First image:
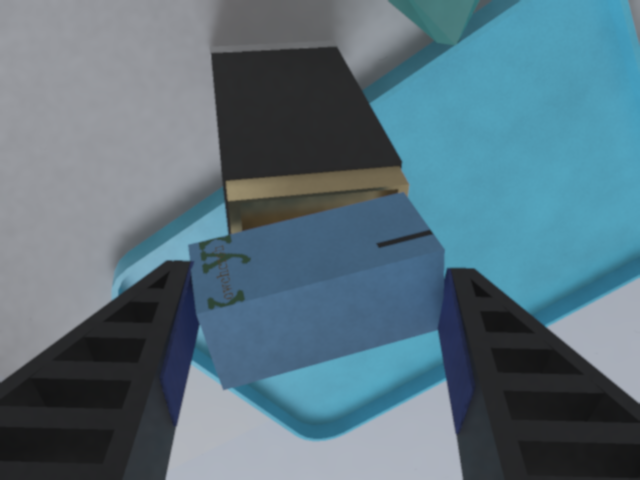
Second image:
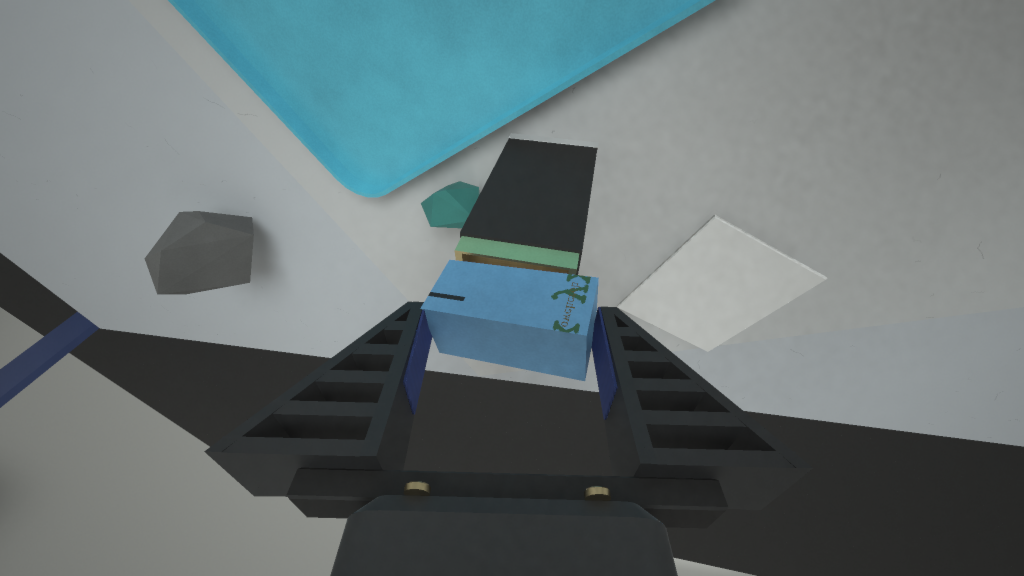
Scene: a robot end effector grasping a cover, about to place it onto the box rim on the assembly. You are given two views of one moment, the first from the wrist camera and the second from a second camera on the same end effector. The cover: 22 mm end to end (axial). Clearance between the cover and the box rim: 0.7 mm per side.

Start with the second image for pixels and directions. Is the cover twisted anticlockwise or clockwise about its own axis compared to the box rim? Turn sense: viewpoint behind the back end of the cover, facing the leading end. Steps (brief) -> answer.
Across its leading end, its midline runs from (457, 282) to (597, 302)
Matched to the box rim, that would run from (455, 277) to (596, 308)
So it's rolled about 7° anticlockwise
So: Anticlockwise

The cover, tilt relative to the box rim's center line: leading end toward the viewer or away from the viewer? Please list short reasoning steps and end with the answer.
If it were straight, the cover would be seen about 47° from end-on
It's seen about 50° from end-on
Its back end leans 50 - 47 = 3° away from the viewer, so its leading end points toward the viewer
So: Toward

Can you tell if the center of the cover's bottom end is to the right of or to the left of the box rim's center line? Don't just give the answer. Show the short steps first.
Leading end at (523, 292), box rim at (513, 277)
Gap along the axis ≈ 8.9 mm
Pushed straight on, it lands at (528, 273)
Its miss has a component of 13.2 px to the right
Scale that way ≈ 2.9 px/mm
Offset = 13.2 / 2.9 = 4.6 mm
So: Right

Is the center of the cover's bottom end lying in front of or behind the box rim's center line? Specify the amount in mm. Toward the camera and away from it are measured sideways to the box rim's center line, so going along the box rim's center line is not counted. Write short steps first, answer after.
The second image: leading end at (523, 292), box rim at (513, 277)
The first image: leading end at (304, 256), box rim at (320, 221)
Let g be the gap along the axis, d the offset away from the second image's camera, and s the offset to the right in the second image
s ≈ 4.6 mm
In the second image it looks 3.7 mm out along the axis: 0.71 g + 0.71 d - 0.02 s = 3.7
In the first image it looks 6.5 mm out along the axis: 0.62 g - 0.71 d - 0.33 s = 6.5
Solving: g = 8.9 mm, d = -3.5 mm
So: In front, 3.5 mm

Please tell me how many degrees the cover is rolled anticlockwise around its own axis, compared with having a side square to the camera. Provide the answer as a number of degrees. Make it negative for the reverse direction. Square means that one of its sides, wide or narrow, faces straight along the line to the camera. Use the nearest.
19

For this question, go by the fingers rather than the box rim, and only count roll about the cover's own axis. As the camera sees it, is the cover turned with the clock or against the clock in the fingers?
against
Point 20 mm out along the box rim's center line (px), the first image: (337, 277)
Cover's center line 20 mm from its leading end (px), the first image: (328, 316)
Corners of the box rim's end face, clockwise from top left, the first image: (227, 200), (409, 184), (402, 239), (233, 257)
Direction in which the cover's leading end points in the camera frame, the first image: [-0.25, -0.58, 0.78]
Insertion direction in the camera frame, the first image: [-0.18, -0.62, 0.77]
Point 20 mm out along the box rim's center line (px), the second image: (500, 320)
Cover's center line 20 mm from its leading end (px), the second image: (505, 340)
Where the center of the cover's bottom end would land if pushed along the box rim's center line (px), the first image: (299, 232)

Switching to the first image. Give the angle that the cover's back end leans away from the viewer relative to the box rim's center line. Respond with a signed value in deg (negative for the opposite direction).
-1

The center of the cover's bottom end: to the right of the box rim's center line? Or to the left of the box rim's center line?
Left

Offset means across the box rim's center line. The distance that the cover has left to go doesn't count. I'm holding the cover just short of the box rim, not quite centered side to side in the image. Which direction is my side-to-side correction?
Rightward.
